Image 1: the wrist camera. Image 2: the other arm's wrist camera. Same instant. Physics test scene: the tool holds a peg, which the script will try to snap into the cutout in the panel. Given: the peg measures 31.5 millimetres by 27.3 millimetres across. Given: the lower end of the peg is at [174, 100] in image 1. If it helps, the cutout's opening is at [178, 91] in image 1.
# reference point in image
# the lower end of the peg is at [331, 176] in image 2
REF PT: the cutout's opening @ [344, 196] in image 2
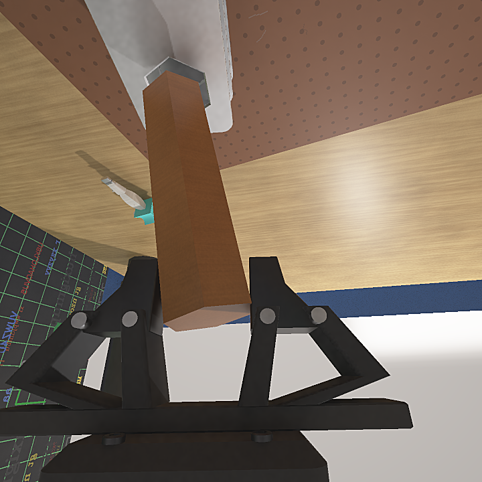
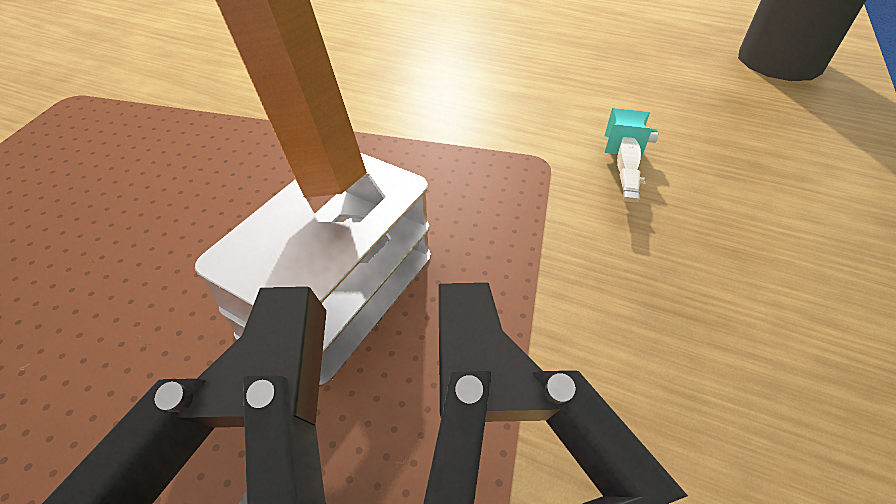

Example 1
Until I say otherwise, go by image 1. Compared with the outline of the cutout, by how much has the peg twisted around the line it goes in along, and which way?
Clockwise, 2°.
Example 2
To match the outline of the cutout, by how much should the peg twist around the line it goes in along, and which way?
Anticlockwise, 2°.
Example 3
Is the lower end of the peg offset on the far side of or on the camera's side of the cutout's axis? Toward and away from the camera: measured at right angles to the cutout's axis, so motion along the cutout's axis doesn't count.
camera's side
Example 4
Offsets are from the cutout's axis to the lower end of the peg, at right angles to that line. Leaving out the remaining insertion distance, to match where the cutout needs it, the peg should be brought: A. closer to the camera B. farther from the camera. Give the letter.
B
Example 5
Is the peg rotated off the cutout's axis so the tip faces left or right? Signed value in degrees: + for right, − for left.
-11
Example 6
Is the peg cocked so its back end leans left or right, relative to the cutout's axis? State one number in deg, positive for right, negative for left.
11
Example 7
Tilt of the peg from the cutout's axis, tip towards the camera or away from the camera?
away
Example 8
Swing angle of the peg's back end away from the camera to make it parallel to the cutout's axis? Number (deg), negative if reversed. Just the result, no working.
4
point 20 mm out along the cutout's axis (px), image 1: [175, 116]
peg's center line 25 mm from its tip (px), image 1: [180, 134]
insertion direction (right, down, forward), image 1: [-0.02, -0.89, 0.46]
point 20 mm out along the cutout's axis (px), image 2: [337, 160]
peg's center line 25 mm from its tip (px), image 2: [310, 122]
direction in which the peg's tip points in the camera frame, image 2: [0.17, 0.74, 0.65]
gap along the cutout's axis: 14.6 mm
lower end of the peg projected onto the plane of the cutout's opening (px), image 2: [336, 202]
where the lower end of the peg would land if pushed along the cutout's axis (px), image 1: [177, 83]
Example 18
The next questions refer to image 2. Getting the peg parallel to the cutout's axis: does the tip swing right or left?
left
